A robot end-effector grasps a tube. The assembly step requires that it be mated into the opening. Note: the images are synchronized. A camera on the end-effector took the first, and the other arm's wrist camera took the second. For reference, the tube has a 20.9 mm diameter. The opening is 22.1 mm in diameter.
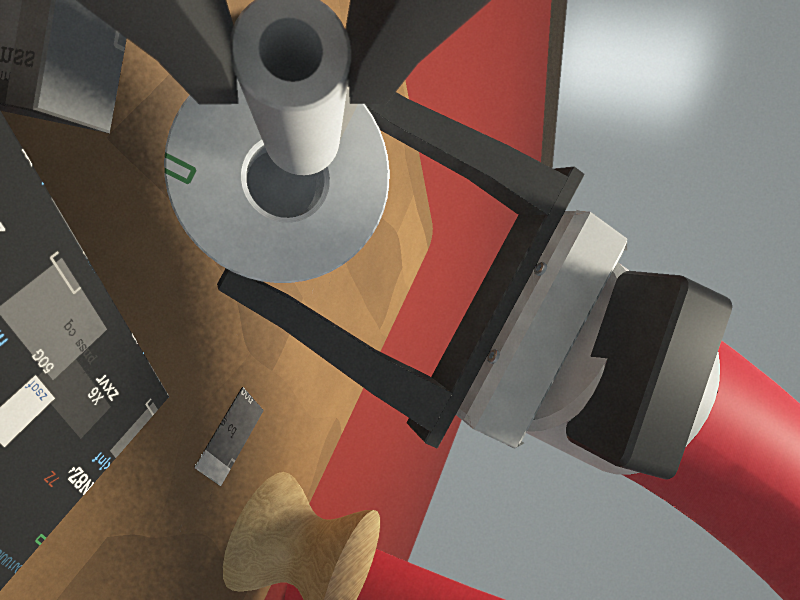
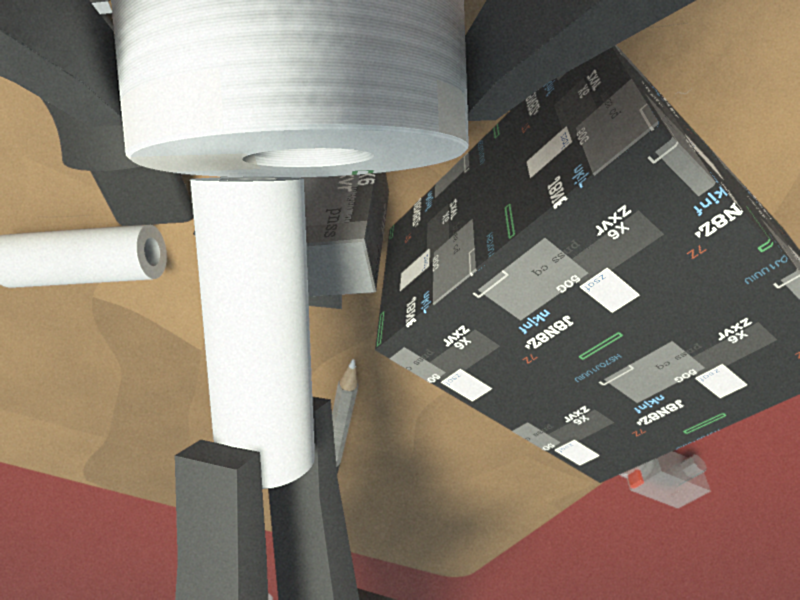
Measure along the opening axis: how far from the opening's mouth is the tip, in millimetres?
3.3 mm

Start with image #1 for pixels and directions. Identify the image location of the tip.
(301, 137)

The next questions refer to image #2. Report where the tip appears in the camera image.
(248, 179)

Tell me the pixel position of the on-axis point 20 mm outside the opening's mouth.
(315, 263)

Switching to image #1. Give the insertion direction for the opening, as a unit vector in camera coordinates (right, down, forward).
[-0.25, -0.12, 0.96]

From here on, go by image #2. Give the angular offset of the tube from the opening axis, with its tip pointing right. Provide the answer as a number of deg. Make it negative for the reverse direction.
1

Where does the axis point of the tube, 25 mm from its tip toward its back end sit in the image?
(256, 305)

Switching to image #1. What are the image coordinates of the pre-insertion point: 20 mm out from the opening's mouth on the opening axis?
(291, 172)

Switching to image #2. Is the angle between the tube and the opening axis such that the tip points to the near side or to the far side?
Near side

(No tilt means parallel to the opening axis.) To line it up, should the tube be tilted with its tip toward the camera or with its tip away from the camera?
Tilt it 9° with its tip away from the camera.

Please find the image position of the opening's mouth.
(309, 158)

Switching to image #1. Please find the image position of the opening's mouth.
(286, 178)

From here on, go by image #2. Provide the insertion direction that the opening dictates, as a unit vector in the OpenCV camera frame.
[-0.05, -0.99, -0.11]

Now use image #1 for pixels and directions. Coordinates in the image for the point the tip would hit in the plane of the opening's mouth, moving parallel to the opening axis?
(300, 139)

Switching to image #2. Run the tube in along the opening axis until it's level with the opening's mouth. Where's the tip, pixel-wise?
(247, 161)

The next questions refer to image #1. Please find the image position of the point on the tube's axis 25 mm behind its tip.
(298, 111)
